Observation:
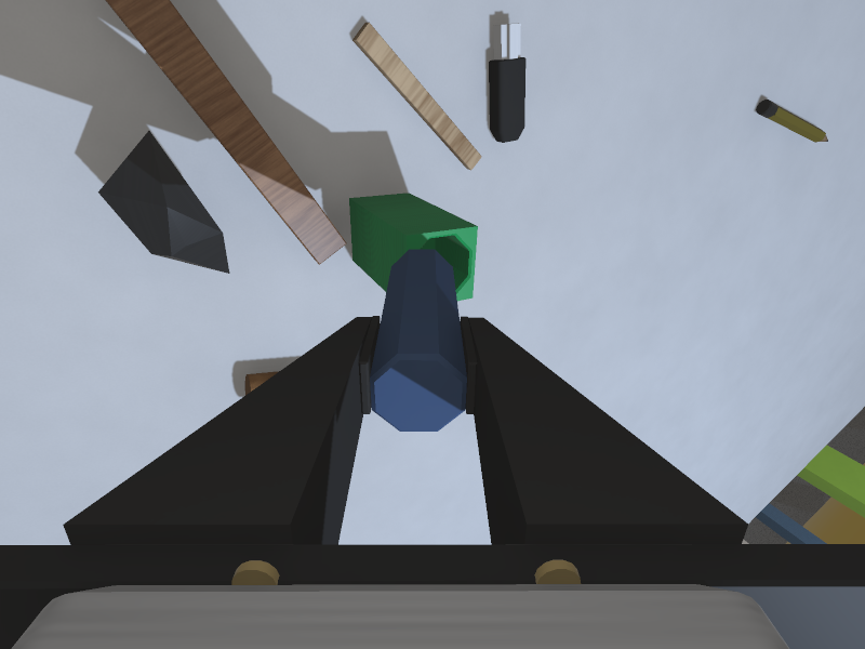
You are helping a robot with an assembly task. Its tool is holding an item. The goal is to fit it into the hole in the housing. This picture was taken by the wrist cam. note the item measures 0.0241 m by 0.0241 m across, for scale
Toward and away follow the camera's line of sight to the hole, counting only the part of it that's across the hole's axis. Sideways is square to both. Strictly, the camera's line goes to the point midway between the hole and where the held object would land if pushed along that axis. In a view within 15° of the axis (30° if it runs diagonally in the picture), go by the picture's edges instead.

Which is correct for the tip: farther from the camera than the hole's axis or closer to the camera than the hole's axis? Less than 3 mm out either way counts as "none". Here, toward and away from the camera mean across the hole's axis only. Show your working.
Tip at (422, 277), hole at (442, 269)
Gap along the axis ≈ 7.7 mm
Pushed straight in, it lands at (413, 271)
Its miss has a component of 21.9 px closer to the camera
Scale that way ≈ 1.98 px/mm
Offset = 21.9 / 1.98 = 11.1 mm
Answer: closer
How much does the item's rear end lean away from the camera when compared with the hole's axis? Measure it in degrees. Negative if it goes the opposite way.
-22
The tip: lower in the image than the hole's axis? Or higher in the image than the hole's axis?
lower
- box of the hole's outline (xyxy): [412, 236, 470, 300]
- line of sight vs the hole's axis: 36 deg
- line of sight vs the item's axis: 22 deg
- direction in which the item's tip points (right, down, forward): [-0.01, -0.47, 0.88]
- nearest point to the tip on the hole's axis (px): (451, 275)
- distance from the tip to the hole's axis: 13.4 mm
